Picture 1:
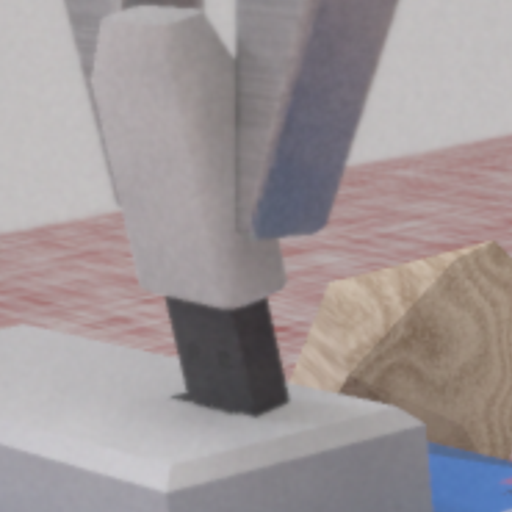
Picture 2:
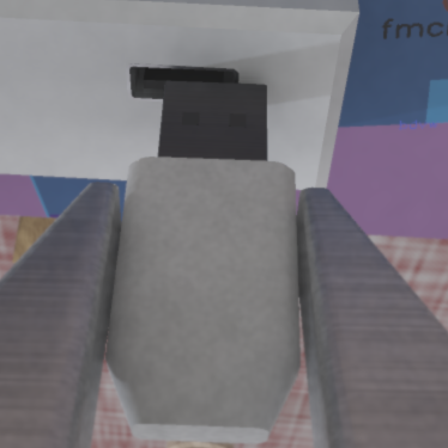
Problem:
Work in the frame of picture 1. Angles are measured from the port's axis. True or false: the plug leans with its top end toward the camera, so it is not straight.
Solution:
True
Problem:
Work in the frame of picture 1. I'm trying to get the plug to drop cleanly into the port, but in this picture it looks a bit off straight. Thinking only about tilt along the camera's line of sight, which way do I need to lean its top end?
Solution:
Away from the camera
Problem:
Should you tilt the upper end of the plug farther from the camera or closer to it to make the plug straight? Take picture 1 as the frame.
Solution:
farther
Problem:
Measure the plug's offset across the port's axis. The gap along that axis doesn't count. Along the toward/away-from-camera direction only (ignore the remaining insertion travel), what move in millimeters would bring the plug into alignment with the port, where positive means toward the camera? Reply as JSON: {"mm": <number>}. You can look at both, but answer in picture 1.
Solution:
{"mm": -4}
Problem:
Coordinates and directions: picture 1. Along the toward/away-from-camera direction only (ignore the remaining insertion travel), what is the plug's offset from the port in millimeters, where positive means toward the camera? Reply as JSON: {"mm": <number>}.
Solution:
{"mm": 4}
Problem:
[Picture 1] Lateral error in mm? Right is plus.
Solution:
2 mm
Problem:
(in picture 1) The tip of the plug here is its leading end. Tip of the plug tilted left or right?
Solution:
Right
